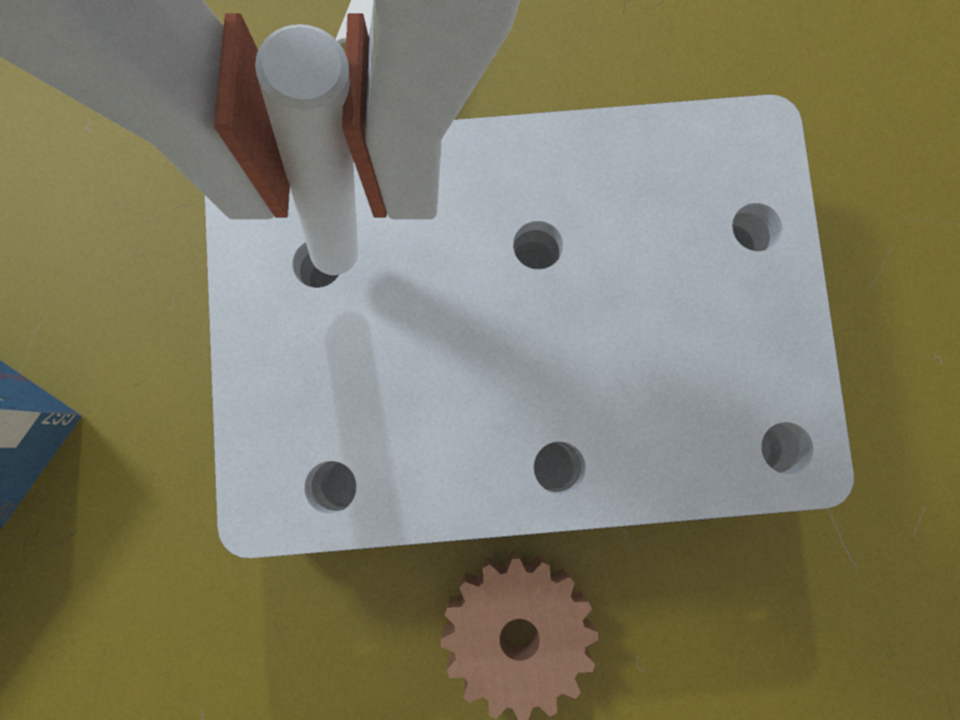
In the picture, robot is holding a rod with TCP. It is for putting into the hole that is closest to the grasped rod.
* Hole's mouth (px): (317, 263)
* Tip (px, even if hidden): (334, 252)
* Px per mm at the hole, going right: 4.0
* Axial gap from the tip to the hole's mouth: 12.5 mm
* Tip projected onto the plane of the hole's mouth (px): (344, 266)
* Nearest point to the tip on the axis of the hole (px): (305, 249)
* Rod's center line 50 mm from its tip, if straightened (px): (270, 168)
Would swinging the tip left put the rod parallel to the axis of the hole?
No
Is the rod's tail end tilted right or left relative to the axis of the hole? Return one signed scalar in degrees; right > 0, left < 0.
9
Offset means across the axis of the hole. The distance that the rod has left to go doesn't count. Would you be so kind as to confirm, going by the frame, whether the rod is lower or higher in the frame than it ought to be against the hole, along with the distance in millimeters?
Lower, 0.8 mm
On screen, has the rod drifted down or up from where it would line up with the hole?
Down
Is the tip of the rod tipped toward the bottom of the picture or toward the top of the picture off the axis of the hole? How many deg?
Down, 1 degree
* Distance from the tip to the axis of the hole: 6.8 mm
